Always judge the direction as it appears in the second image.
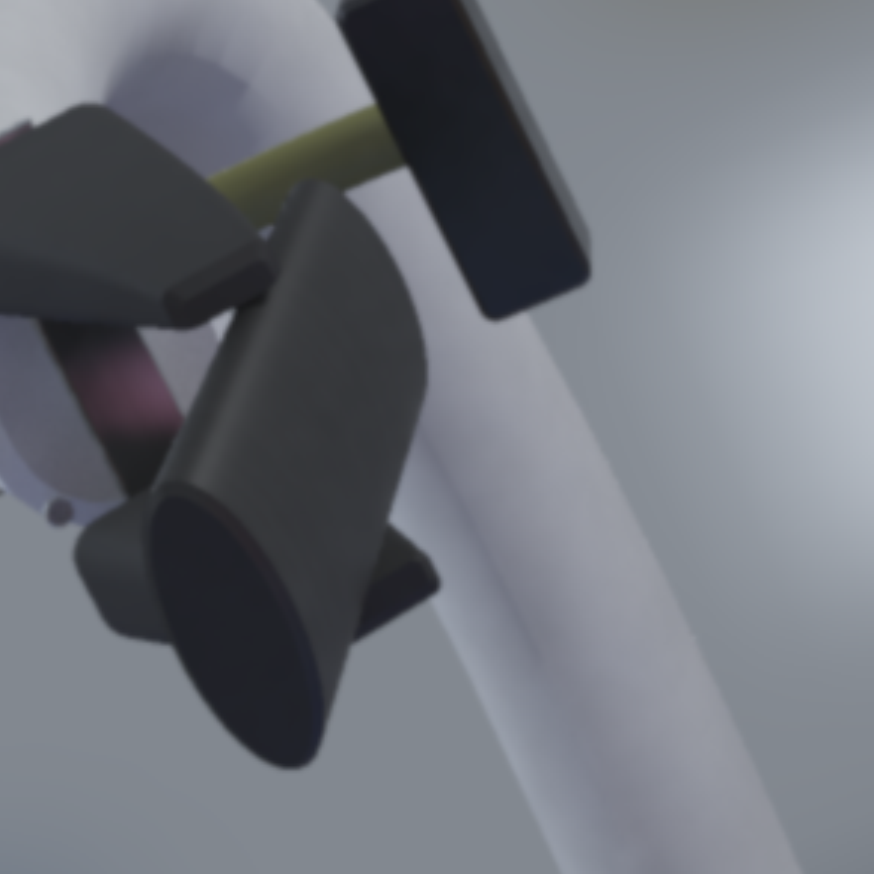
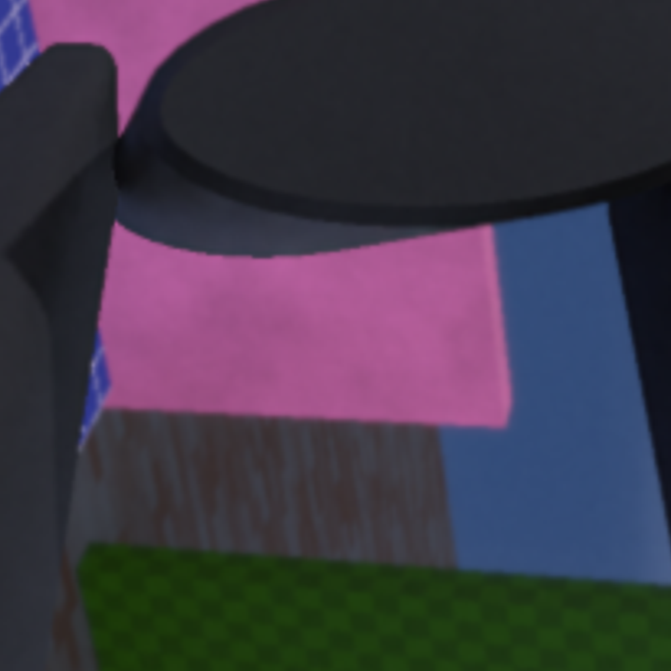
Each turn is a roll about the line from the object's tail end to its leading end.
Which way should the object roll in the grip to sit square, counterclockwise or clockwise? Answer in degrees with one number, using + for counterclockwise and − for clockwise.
-7

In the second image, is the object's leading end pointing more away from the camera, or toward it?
away
